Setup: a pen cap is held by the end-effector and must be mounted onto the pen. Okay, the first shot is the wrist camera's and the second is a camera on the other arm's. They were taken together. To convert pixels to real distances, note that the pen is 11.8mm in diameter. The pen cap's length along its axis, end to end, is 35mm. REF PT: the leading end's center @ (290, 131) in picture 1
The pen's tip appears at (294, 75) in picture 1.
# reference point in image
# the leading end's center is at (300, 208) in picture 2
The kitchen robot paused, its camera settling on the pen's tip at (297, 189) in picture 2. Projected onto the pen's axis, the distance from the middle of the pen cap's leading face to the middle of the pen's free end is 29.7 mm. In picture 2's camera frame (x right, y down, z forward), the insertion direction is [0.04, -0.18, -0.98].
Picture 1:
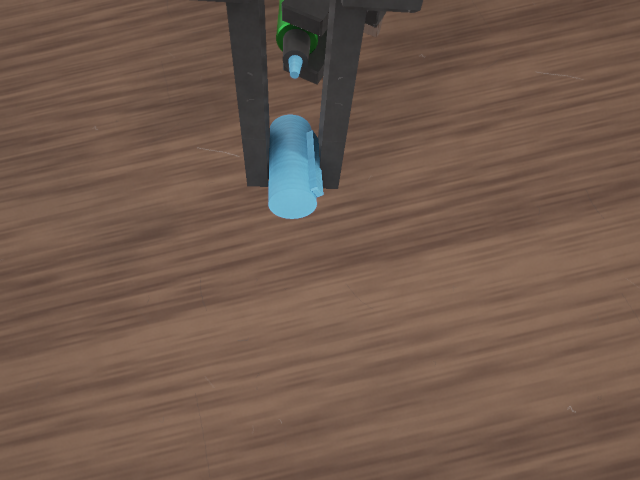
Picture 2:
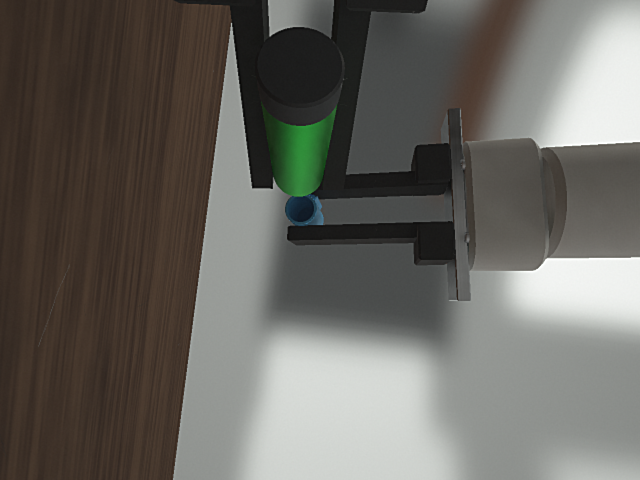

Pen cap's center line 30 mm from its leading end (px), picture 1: (292, 193)
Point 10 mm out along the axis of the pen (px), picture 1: (293, 93)
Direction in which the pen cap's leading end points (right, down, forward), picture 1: [-0.05, -0.84, 0.53]
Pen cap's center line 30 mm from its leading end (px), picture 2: (308, 218)
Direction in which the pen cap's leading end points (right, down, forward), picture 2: [-0.12, -0.10, -0.99]
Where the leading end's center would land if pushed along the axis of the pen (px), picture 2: (301, 189)
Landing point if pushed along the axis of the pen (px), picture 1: (294, 72)

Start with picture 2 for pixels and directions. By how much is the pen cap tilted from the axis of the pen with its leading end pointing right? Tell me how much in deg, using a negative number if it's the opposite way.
-9.3

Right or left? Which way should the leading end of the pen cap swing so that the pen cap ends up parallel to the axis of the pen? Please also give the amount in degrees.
Right, 9.3°

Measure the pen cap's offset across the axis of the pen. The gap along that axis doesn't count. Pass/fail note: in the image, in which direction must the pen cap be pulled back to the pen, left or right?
Left

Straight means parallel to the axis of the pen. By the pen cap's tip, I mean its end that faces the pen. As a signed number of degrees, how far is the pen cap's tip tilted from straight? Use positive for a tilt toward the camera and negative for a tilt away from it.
+4.6°

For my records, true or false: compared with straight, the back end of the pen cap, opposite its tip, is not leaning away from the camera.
False
